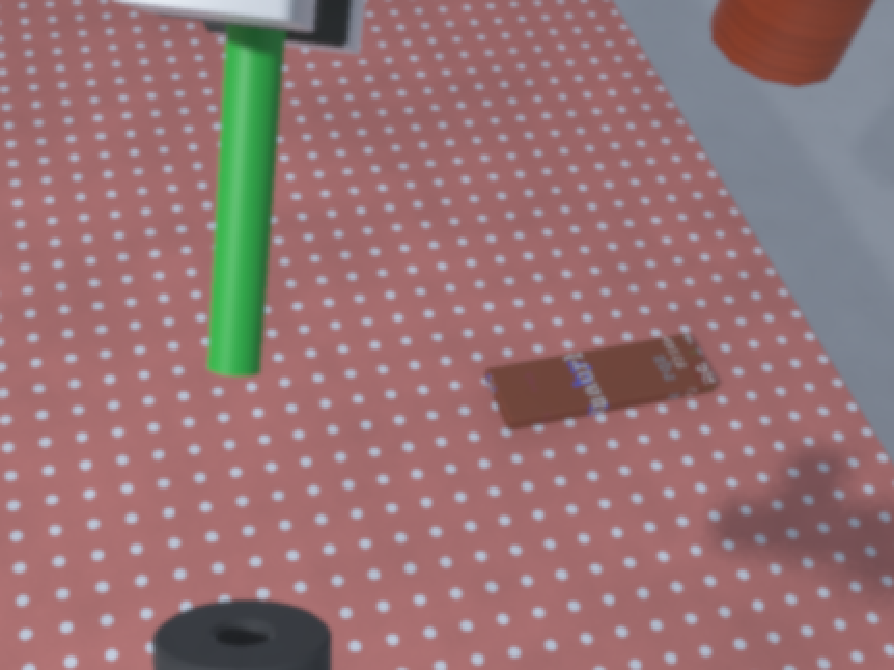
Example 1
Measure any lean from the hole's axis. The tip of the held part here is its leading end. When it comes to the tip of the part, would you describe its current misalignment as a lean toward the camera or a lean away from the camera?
Away
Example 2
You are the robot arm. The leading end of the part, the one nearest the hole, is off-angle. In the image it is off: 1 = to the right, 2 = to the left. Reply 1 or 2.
2
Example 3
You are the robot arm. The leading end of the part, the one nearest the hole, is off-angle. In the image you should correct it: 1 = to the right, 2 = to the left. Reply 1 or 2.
1
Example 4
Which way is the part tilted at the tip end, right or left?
Left
